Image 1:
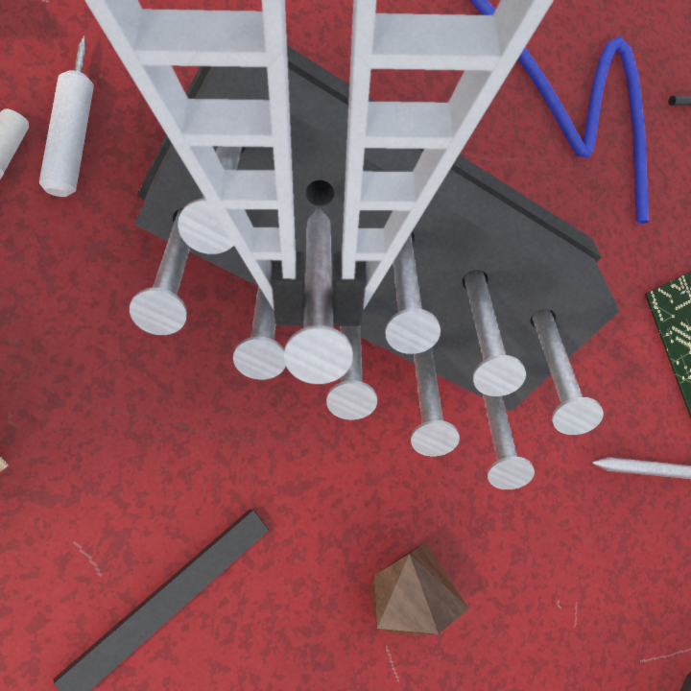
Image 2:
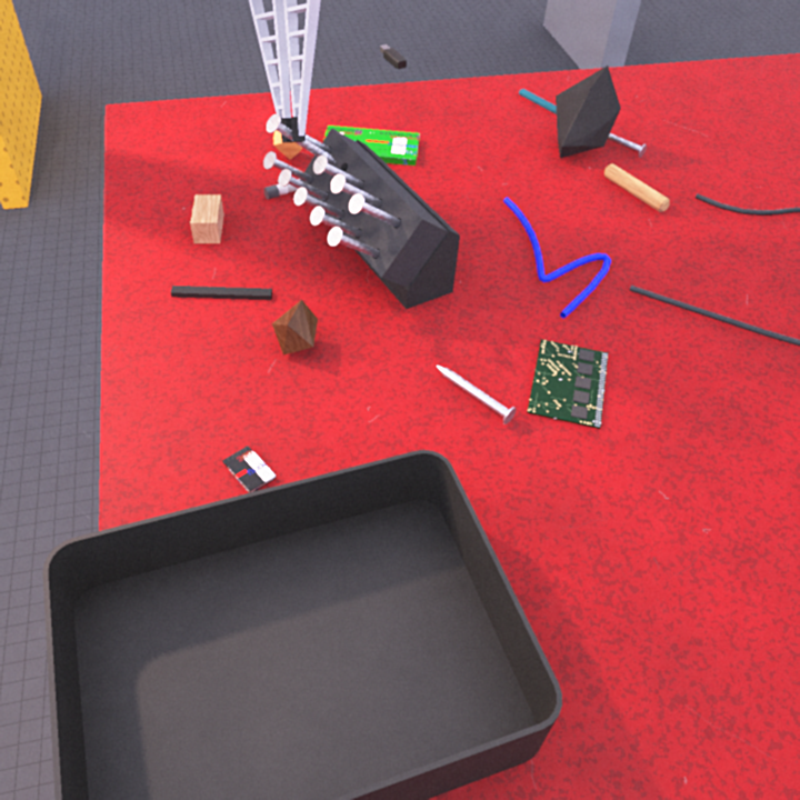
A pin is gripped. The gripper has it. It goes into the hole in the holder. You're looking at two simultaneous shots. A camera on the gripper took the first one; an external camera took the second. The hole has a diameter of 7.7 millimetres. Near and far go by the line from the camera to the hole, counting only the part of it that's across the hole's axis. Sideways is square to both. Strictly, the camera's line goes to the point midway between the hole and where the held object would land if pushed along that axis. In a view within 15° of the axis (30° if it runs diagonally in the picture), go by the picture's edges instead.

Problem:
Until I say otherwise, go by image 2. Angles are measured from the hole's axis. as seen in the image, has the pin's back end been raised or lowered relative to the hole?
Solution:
it's been raised.
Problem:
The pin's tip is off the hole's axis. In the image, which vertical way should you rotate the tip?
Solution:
Up
